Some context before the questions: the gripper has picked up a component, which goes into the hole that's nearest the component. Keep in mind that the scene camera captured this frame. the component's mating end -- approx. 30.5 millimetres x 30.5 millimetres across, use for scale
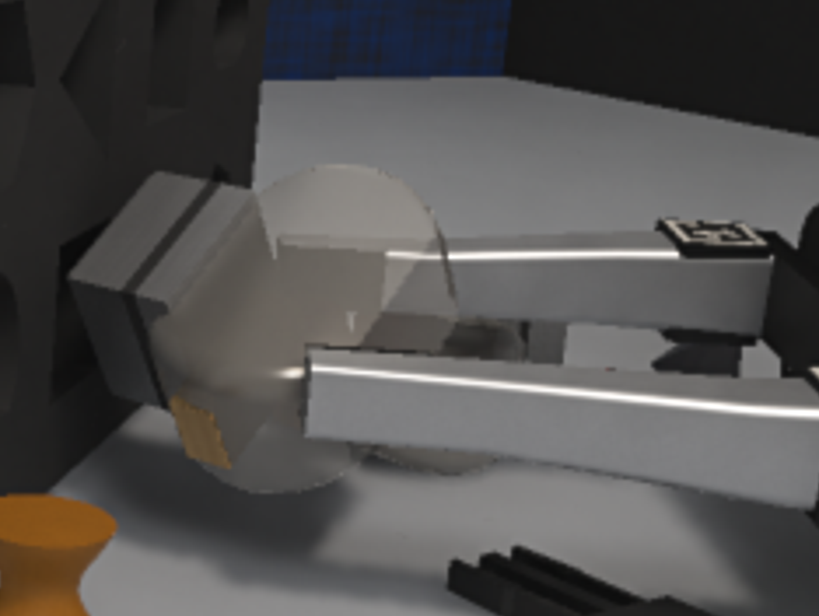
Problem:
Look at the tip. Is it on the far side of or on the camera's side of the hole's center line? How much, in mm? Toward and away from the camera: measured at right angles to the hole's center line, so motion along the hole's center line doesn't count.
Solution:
Hard to tell from this view: somewhere between 8 mm to the camera's side and 2 mm to the far side. A closer look or another angle would help.
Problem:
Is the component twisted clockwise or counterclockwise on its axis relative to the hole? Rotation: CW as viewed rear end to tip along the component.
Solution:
Counterclockwise
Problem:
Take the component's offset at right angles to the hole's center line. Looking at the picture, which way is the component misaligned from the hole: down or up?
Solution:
Up
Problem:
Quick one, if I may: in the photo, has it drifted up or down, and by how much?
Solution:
Up, 6 mm
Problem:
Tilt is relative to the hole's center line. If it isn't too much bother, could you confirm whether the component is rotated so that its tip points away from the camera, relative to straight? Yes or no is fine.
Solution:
Yes
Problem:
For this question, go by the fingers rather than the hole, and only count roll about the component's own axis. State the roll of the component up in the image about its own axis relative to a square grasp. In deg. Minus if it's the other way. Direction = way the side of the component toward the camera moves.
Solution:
-29
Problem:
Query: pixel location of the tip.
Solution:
(129, 281)
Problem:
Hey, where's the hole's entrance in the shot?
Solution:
(80, 309)
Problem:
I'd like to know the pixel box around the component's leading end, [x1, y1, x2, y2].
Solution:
[66, 175, 186, 387]
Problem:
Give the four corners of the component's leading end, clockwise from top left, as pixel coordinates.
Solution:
(150, 175), (186, 286), (108, 387), (66, 276)
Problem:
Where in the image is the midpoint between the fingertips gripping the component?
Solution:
(290, 325)
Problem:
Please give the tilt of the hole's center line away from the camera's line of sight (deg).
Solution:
74 degrees
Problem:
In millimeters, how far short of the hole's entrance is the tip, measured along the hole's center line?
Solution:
9 mm
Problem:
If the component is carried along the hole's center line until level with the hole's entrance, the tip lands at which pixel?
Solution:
(83, 275)
